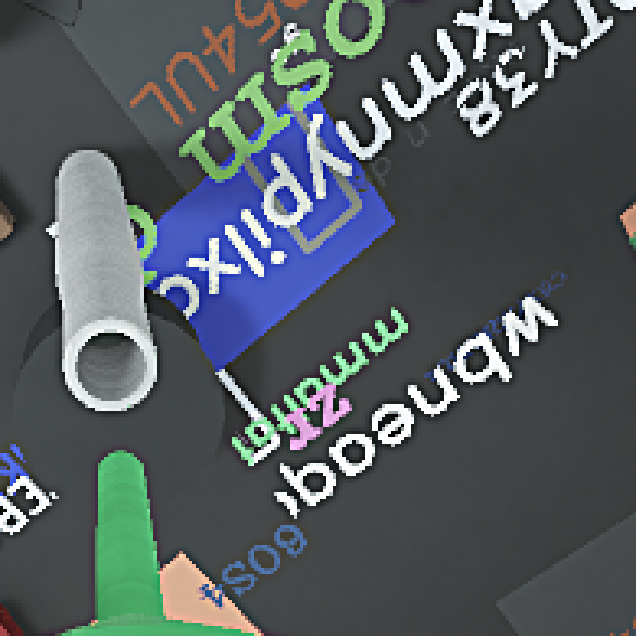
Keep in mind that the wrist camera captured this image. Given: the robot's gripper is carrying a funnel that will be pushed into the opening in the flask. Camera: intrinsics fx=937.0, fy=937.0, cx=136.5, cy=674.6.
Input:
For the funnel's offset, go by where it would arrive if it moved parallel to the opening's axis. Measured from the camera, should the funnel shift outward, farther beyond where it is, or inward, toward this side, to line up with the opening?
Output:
Inward
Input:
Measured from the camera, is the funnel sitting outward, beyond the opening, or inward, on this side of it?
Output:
Outward
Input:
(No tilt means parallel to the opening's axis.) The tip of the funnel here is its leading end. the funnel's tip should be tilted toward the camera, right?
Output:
no
